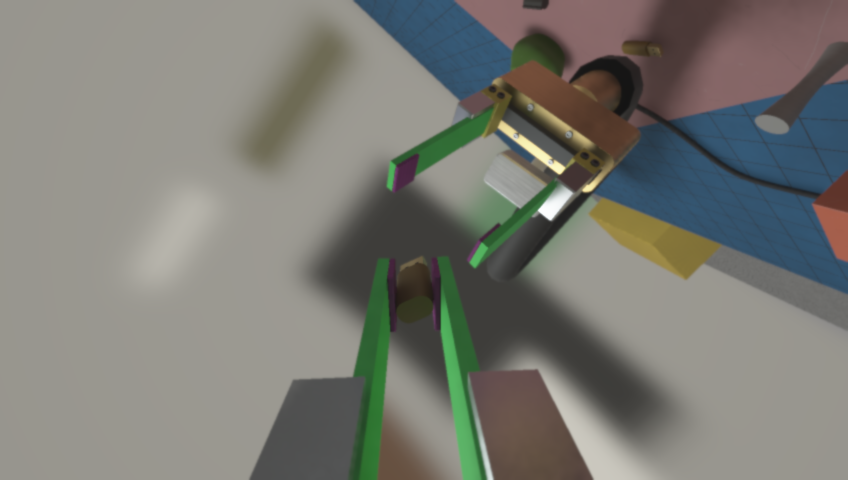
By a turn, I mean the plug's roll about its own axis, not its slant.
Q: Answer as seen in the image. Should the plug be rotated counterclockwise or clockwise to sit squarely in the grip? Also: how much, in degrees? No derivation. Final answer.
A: Clockwise, 25°

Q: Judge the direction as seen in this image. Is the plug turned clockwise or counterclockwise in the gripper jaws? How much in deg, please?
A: Counterclockwise, 25°

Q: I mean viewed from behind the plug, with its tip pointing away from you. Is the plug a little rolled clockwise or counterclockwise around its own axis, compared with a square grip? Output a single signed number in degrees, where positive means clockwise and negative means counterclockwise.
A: -25

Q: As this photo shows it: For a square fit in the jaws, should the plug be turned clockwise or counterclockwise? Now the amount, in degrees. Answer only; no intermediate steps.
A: Clockwise, 25°
